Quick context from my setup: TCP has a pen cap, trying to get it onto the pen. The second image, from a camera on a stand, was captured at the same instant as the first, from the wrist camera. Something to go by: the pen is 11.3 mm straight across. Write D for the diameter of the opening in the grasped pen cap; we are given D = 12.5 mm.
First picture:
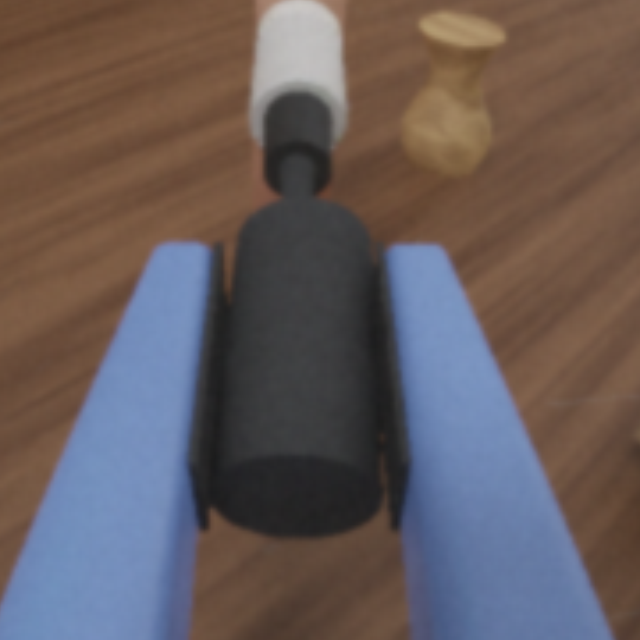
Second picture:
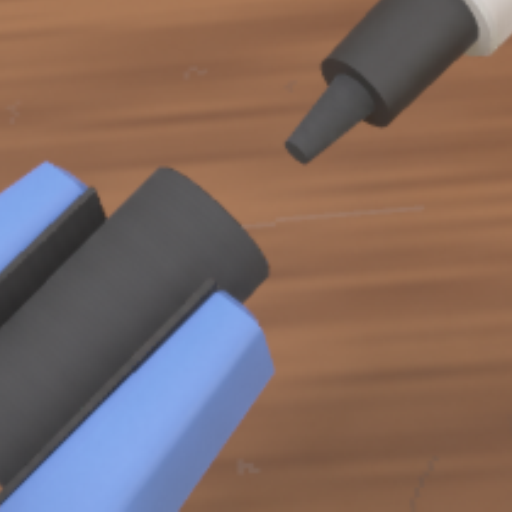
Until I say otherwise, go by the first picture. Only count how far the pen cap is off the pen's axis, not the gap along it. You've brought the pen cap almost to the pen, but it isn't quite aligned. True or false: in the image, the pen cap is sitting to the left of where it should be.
False

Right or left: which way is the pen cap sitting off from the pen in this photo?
right

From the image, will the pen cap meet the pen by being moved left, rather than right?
Yes

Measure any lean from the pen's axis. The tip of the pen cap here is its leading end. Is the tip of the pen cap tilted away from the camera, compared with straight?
No

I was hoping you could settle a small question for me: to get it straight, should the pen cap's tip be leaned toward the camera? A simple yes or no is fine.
No

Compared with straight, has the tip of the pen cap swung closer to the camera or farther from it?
closer

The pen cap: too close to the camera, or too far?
Too close

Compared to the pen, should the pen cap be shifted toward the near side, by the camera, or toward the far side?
Toward the far side, 4 mm.

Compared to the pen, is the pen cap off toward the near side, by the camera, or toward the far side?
Toward the near side, 4 mm.

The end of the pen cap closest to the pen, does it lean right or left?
It leans right.
